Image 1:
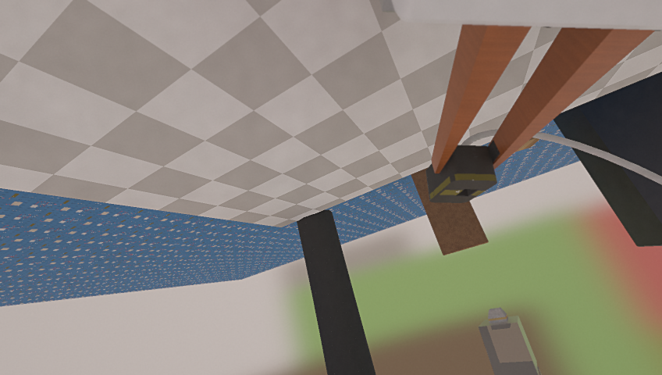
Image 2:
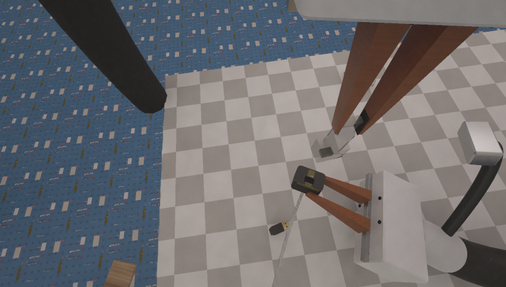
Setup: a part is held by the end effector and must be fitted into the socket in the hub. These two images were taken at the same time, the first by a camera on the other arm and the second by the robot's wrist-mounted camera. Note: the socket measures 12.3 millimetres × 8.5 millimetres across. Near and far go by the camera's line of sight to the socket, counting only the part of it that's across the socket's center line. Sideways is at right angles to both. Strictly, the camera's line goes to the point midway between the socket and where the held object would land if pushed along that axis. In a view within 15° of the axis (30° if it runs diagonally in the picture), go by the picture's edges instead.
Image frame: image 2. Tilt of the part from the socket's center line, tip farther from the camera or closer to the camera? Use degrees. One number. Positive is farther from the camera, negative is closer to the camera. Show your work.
Tip at (323, 154)
50 mm back along its center line: (343, 131)
If it were straight, that would be at (341, 123)
The difference has a component of 6.0 px closer to the camera
At about 0.81 px/mm, that's 6.0 / 0.81 = 7.4 mm
Its back end leans asin(7.4 / 50) = 9° that way, so its tip points farther from the camera
Answer: +9
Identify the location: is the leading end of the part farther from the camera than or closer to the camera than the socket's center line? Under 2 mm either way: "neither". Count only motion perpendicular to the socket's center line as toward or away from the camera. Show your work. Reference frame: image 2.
Image 2: tip at (323, 154), socket at (309, 179)
Image 1: tip at (494, 308), socket at (466, 193)
Let g be the gap along the axis, d the offset away from image 2's camera, and s the offset to the right in image 2
s ≈ 0.4 mm
In image 2 it looks 30.9 mm out along the axis: 0.52 g + 0.85 d = 30.9
In image 1 it looks 62.7 mm out along the axis: 0.95 g - 0.21 d - 0.23 s = 62.7
Solving: g = 65.3 mm, d = -3.6 mm
Answer: closer
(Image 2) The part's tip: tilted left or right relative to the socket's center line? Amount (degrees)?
5 degrees left
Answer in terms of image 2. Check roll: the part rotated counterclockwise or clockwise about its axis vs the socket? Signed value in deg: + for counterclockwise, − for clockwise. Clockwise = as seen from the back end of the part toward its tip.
+37
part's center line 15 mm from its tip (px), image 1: (506, 340)
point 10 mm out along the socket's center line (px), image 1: (469, 208)
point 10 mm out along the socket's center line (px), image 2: (311, 176)
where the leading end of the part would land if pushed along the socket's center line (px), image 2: (308, 182)
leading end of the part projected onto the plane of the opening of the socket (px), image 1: (472, 193)
